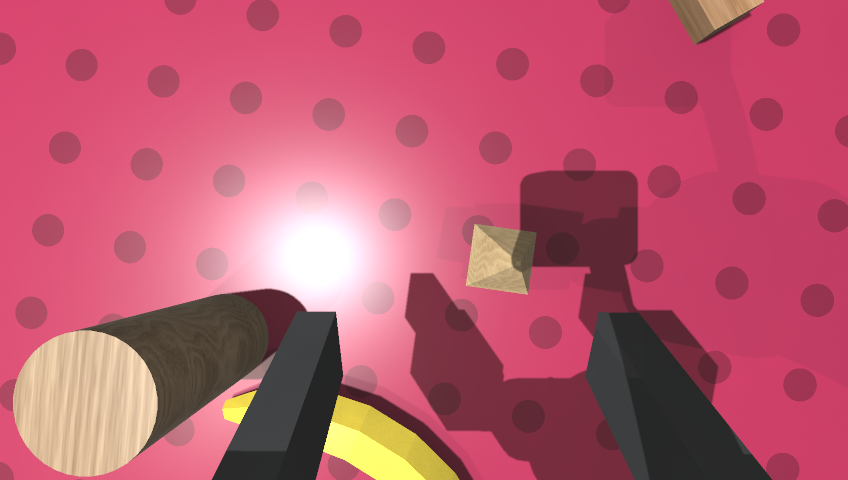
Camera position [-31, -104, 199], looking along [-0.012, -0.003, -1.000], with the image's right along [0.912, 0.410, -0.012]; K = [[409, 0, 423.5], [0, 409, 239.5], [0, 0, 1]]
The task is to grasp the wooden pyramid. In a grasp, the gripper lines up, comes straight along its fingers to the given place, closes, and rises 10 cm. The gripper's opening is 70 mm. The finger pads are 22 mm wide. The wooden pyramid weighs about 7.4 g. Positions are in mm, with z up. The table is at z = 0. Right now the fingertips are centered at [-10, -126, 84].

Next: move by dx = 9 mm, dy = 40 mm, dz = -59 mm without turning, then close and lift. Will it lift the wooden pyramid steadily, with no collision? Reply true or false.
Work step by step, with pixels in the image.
Open fingertips: [428, 230] and [594, 230]
Their height above the table: 25 mm
Way in: clear.
The fingers overlap it by 17 mm from their tips.
Width at the pads: 13 mm
Once gripped, the pads press on it about 20° from head-on.
Weight: about 7.4 g
Center of mass: [505, 260]
The pads can hold that.
Answer: true

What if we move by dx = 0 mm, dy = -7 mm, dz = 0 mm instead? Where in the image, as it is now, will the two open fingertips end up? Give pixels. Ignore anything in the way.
[330, 364] and [578, 365]

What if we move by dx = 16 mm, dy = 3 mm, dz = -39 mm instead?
[404, 325] and [590, 326]

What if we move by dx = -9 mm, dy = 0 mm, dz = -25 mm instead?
[333, 312] and [537, 313]

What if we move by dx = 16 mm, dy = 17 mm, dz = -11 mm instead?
[417, 304] and [645, 305]

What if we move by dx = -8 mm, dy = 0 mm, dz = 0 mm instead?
[316, 330] and [565, 331]
